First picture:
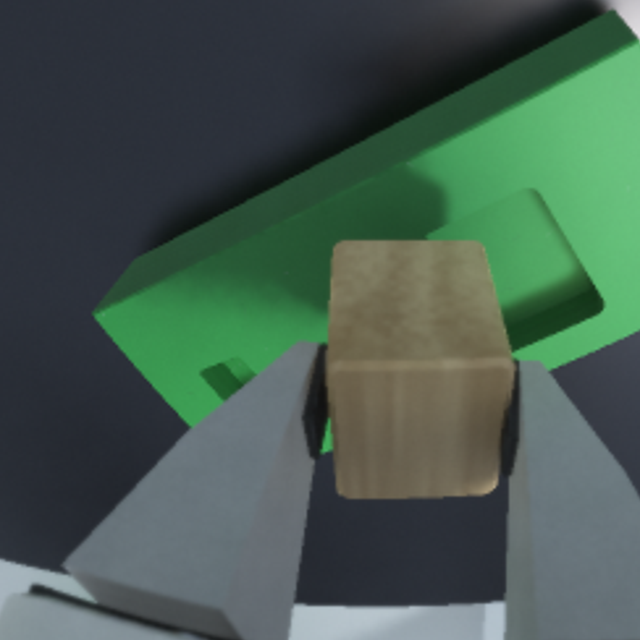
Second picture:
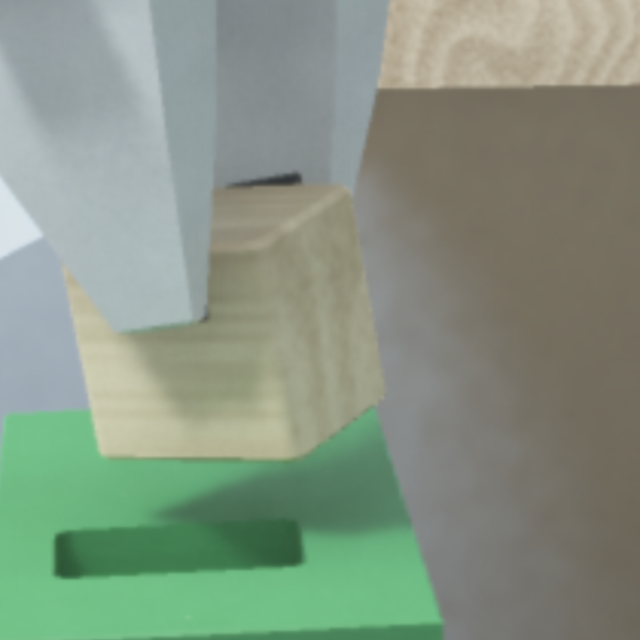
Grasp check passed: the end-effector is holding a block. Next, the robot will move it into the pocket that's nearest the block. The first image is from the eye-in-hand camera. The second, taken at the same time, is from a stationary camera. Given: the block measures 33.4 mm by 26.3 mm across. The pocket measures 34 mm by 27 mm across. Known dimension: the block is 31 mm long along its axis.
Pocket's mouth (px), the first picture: (512, 278)
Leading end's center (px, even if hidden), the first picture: (407, 311)
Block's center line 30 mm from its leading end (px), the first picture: (419, 433)
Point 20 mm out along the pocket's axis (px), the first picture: (516, 340)
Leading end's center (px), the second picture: (243, 429)
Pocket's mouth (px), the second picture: (177, 548)
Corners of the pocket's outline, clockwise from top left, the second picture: (54, 530), (298, 517), (308, 566), (52, 579)
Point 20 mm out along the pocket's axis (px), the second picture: (170, 405)
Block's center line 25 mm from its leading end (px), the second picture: (211, 259)
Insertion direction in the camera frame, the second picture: [0.08, 0.96, 0.27]
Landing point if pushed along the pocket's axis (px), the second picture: (247, 514)
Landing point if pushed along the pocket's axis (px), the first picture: (413, 275)

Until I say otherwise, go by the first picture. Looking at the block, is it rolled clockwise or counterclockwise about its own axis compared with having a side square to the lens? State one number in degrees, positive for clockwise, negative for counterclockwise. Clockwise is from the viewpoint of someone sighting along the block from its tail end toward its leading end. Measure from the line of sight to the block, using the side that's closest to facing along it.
5

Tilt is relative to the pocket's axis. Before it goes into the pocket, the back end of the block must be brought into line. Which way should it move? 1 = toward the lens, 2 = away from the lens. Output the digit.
1

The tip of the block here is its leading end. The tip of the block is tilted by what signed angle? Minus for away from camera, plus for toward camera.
+4°

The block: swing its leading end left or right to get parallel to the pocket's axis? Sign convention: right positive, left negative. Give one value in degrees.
9

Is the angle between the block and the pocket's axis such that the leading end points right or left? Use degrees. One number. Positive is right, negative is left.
-9

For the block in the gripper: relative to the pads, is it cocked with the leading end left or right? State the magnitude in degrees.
Left, 9°

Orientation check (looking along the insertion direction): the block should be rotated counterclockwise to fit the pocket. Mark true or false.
True

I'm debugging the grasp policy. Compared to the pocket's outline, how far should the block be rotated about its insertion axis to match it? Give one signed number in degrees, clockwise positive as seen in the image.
-33°
